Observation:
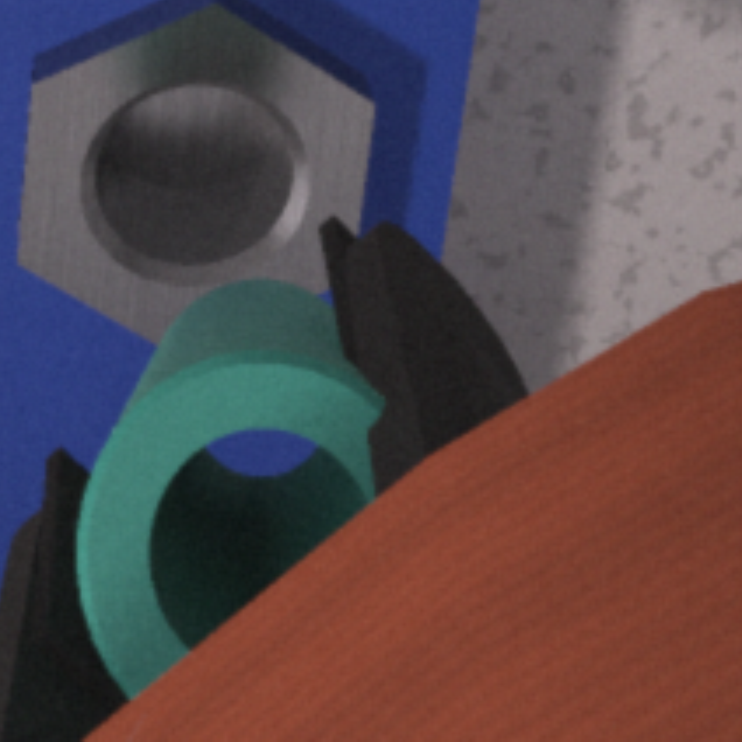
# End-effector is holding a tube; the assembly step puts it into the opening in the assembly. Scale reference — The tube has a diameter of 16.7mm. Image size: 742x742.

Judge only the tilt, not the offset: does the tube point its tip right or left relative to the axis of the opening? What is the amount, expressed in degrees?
2° right
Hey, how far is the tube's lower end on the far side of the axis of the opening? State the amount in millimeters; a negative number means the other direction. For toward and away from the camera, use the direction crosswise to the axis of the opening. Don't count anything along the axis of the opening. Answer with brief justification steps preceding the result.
Tip at [260, 400], opening at [195, 184]
Gap along the axis ≈ 24.9 mm
Pushed straight in, it lands at [232, 213]
Its miss has a component of 34.1 px to the far side
Scale that way ≈ 10.27 px/mm
Offset = 34.1 / 10.27 = 3.3 mm
Final answer: 3.3
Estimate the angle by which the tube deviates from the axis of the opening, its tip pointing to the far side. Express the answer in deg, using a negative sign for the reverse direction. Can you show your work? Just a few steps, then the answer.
If it were straight, the tube would be seen about 37° from end-on
It's seen about 7° from end-on
Its back end leans 37 - 7 = 30° to the near side, so its tip points to the far side
Final answer: 30
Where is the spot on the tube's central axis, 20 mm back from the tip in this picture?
[261, 444]
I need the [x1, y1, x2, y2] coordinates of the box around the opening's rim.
[94, 93, 295, 273]
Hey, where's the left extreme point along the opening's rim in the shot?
[95, 199]
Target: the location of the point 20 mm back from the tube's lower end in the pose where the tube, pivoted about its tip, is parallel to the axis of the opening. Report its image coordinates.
[293, 613]
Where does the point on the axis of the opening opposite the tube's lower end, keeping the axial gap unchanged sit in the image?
[216, 366]
